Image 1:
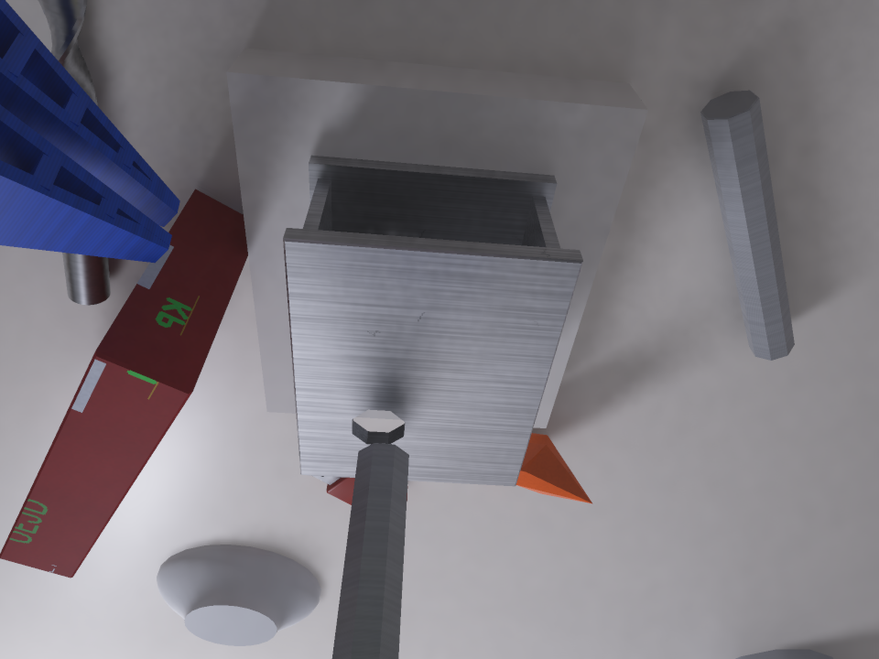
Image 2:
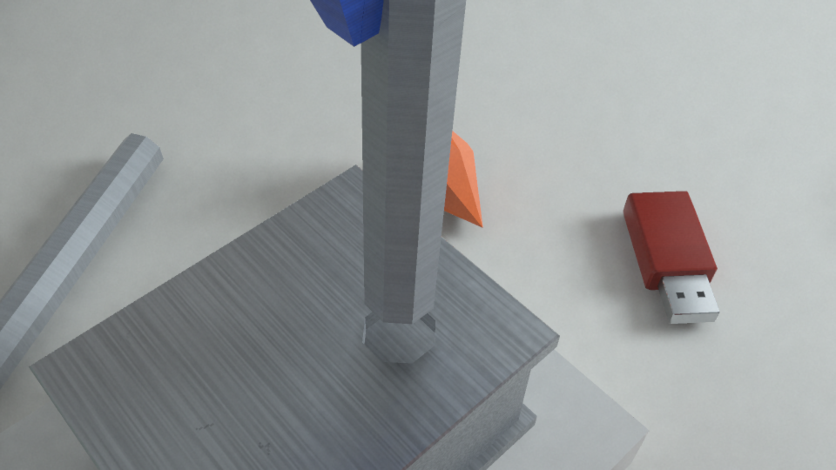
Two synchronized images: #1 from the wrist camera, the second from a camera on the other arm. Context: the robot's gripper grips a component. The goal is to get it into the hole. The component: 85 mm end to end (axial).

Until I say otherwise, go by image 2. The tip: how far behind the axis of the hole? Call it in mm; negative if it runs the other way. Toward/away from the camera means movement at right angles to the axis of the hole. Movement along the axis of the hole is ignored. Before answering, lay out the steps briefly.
Image 2: tip at (399, 295), hole at (399, 331)
Image 1: tip at (383, 458), hole at (378, 428)
Let g be the gap along the axis, d the offset away from image 2's camera, and s the offset to the right in image 2
s ≈ 0.2 mm
In image 2 it looks 6.0 mm out along the axis: 0.53 g + 0.85 d = 6.0
In image 1 it looks 6.8 mm out along the axis: 0.76 g + 0.41 d + 0.5 s = 6.8
Solving: g = 7.5 mm, d = 2.4 mm
Answer: 2.4

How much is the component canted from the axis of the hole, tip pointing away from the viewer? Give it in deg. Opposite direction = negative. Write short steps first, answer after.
If it were straight, the component would be seen about 35° from end-on
It's seen about 35° from end-on
Its tail end leans 35 - 35 = 0°
Answer: 0

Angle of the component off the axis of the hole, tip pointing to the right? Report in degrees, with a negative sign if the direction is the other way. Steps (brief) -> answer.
Tip at (399, 295)
50 mm back along its center line: (411, 55)
If it were straight, that would be at (396, 57)
The difference has a component of 14.5 px to the right
At about 8.31 px/mm, that's 14.5 / 8.31 = 1.7 mm
Its tail end leans asin(1.7 / 50) = 2° that way, so its tip points to the left
Answer: -2
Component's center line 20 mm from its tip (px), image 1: (376, 538)
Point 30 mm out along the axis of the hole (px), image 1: (368, 543)
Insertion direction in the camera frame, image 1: [0.00, -0.64, 0.77]
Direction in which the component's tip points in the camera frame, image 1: [0.02, -0.67, 0.75]
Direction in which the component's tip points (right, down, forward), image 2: [-0.04, 0.64, 0.77]
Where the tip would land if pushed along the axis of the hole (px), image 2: (400, 319)
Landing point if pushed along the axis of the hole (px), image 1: (385, 433)
